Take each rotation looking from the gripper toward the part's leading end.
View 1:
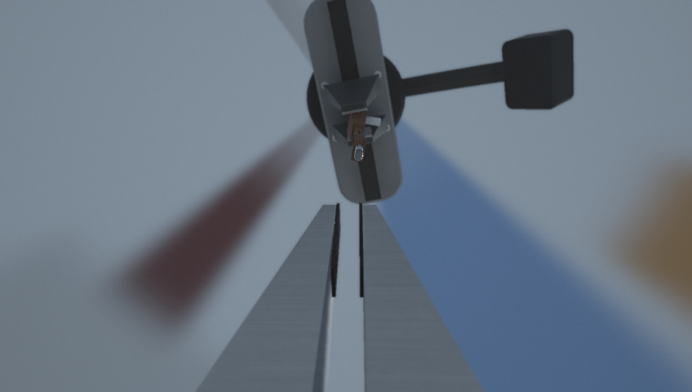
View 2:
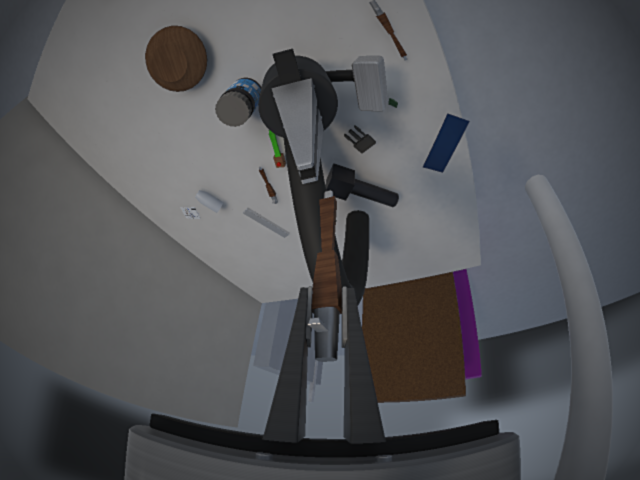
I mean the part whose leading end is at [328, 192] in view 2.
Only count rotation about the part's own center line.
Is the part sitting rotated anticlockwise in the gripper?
Yes
